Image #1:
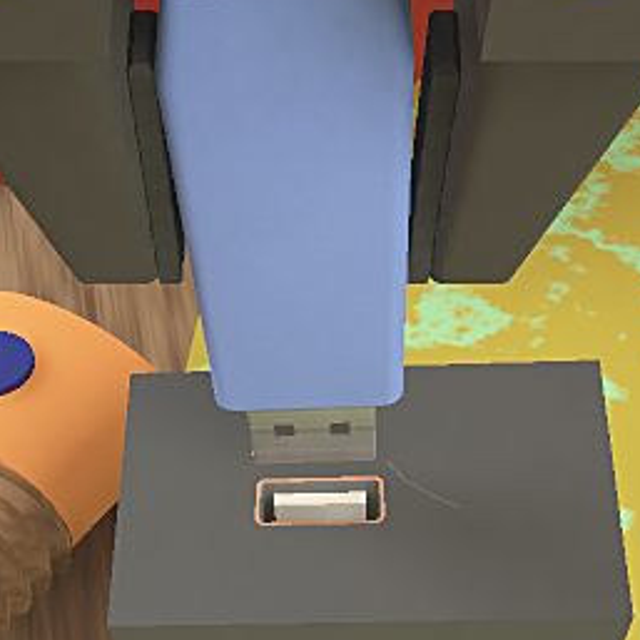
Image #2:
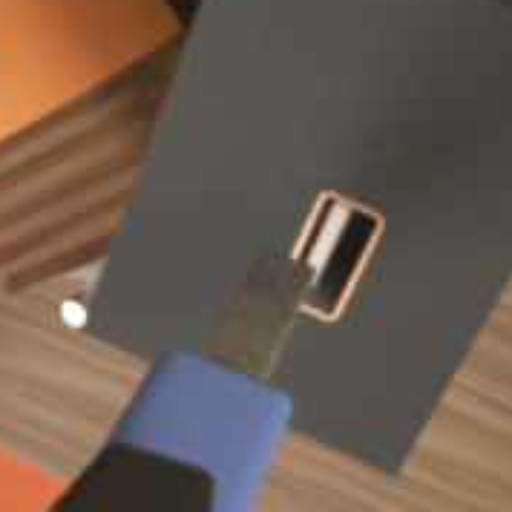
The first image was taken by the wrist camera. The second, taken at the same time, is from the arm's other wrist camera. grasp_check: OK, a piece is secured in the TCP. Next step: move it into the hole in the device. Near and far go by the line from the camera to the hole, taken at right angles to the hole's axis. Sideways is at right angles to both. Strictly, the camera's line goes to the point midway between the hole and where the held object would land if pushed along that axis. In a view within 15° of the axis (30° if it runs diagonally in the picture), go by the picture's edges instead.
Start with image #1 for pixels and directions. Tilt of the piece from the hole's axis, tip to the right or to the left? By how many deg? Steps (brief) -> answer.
Tip at x=314, y=444
30 mm back along its center line: x=297, y=219
If it were straight, that would be at x=299, y=207
The difference has a component of 2.2 px to the left
At about 12.86 px/mm, that's 2.2 / 12.86 = 0.2 mm
Its rear end leans asin(0.2 / 30) = 0° that way
=> 0 degrees

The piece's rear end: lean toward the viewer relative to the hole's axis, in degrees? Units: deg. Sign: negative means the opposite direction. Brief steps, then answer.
Tip at x=314, y=444
30 mm back along its center line: x=297, y=219
If it were straight, that would be at x=299, y=207
The difference has a component of 11.8 px toward the viewer
At about 9.25 px/mm, that's 11.8 / 9.25 = 1.3 mm
Its rear end leans asin(1.3 / 30) = 2° that way, so its tip points away from the viewer
=> 2

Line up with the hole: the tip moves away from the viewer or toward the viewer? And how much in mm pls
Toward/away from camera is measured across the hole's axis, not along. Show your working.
Image #1: tip at x=314, y=444, hole at x=319, y=501
Image #2: tip at x=270, y=305, hole at x=329, y=257
Let g be the gap along the axis, d the offset away from image #1's camera, and s the offset to the right in image #1
s ≈ -0.1 mm
In image #1 it looks 5.6 mm out along the axis: 0.57 g + 0.82 d = 5.6
In image #2 it looks -2.3 mm across the axis (right is positive): -1.0 d - 0.09 s = -2.3
Solving: g = 6.5 mm, d = 2.3 mm
=> 2.3 mm toward

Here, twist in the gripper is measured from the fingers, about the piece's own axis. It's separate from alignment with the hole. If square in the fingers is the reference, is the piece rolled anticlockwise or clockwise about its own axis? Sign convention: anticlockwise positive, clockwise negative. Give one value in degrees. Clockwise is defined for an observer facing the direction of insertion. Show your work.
Across its tip, its midline runs from x=255, y=446 to x=375, y=442
Square in the fingers, that would run from x=255, y=446 to x=375, y=442
So it's rolled about 0°
=> 0
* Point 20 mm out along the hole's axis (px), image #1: x=311, y=371
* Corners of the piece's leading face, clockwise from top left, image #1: x=255, y=428, x=374, y=424, x=375, y=461, x=254, y=465
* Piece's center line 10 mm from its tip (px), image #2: x=213, y=415
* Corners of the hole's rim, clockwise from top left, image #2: x=326, y=193, x=381, y=219, x=332, y=318, x=279, y=293
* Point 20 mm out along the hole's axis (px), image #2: x=213, y=469
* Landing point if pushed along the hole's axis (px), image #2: x=303, y=248
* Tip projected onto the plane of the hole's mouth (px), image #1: x=317, y=483

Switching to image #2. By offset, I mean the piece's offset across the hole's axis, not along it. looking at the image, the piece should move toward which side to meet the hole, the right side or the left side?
the right side

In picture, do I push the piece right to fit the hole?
Yes
